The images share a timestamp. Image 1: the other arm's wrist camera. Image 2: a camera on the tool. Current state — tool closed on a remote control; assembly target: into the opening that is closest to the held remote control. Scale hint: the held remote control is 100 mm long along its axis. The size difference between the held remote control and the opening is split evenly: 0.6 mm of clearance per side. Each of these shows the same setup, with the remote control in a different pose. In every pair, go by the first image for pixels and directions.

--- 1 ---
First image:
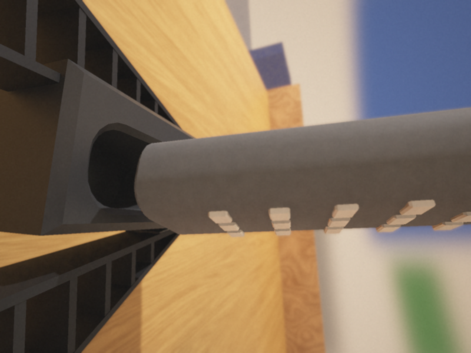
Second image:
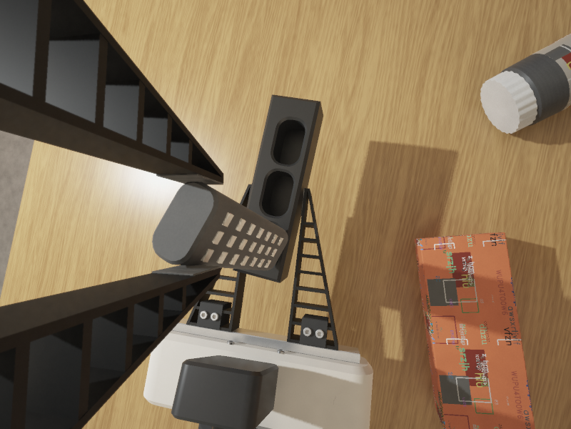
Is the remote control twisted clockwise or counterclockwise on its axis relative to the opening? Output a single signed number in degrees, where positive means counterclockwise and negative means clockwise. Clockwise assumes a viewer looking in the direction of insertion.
-15.2

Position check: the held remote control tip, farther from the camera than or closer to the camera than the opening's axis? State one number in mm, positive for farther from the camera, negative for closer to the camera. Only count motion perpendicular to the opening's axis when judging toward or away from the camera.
-0.6

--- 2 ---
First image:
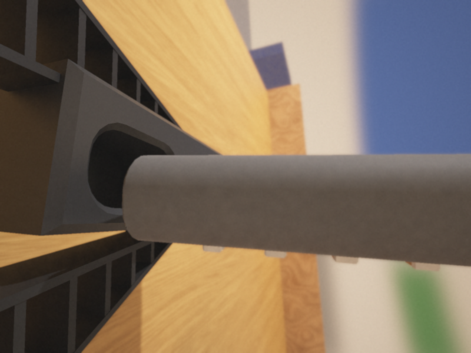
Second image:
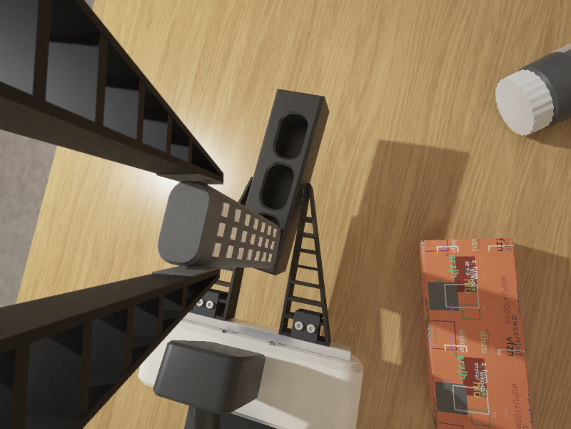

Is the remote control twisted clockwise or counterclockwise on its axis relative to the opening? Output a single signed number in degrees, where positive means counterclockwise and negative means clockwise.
6.8

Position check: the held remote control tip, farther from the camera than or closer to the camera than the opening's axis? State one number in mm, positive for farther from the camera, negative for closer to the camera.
-4.1

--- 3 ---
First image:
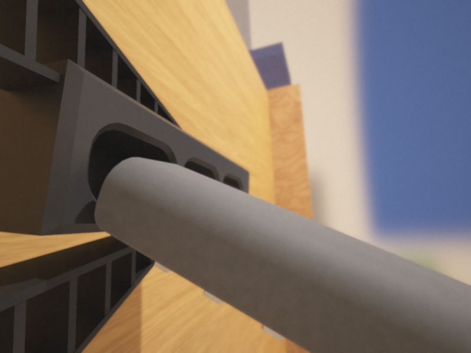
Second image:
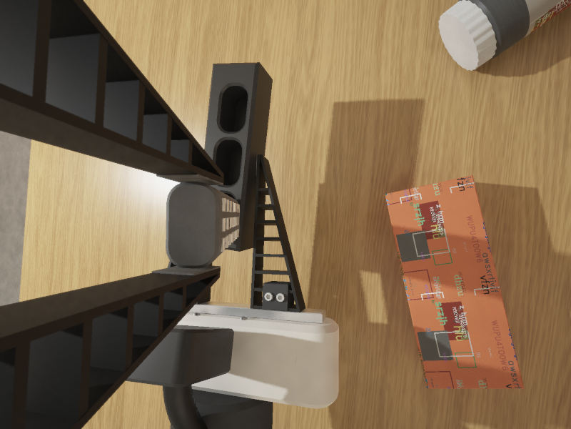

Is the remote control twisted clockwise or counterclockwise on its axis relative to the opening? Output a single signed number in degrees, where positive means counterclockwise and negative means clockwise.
5.6

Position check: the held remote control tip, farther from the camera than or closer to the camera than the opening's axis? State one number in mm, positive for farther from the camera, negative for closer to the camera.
-3.0

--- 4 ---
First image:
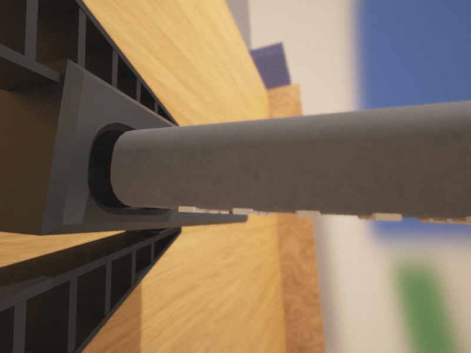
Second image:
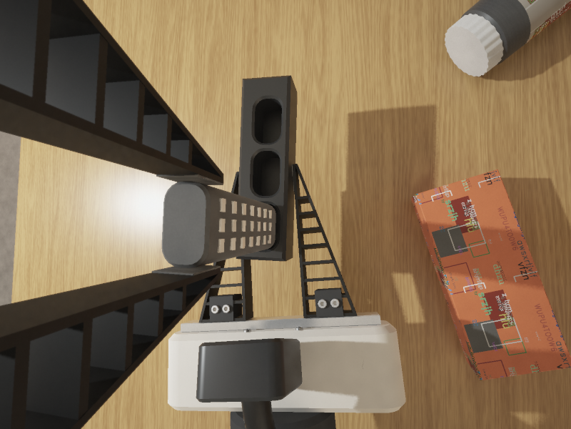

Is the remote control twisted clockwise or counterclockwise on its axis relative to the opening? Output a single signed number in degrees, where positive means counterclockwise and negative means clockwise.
0.0

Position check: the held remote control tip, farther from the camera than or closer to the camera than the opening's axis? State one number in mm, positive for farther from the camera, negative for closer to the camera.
0.0

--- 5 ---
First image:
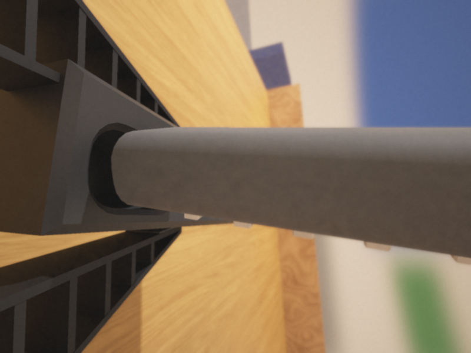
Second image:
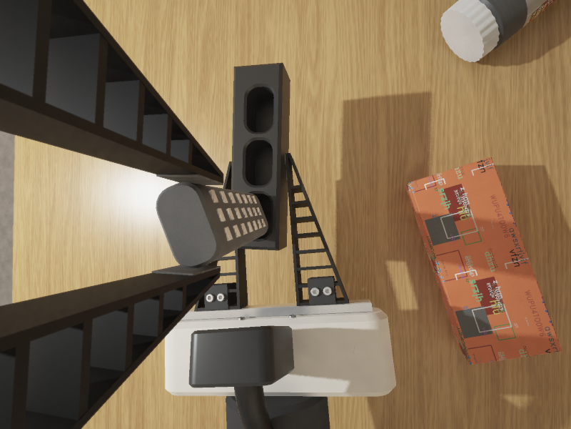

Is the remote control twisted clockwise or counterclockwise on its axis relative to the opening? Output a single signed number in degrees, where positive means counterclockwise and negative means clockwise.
22.4

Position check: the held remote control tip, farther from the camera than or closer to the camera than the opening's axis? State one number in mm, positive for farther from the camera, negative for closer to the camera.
0.7

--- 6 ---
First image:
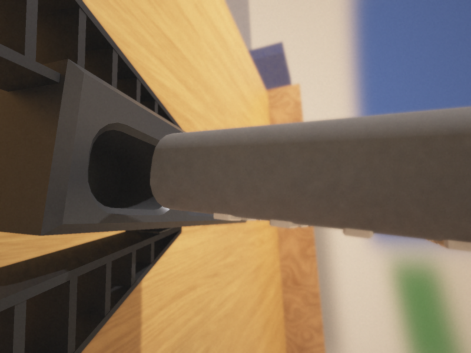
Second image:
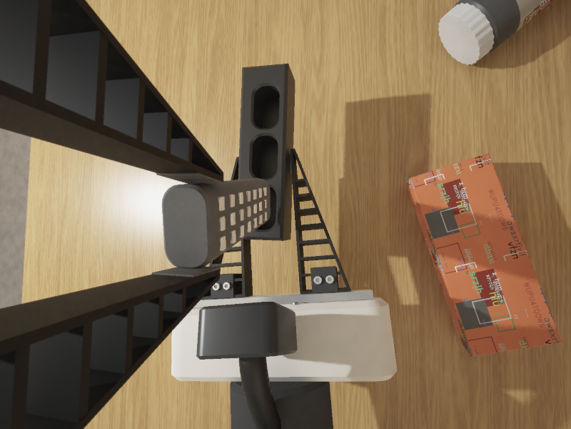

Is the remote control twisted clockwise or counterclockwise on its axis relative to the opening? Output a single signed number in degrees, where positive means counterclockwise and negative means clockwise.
0.0

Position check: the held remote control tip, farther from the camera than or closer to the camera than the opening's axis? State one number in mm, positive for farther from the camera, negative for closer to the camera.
3.3
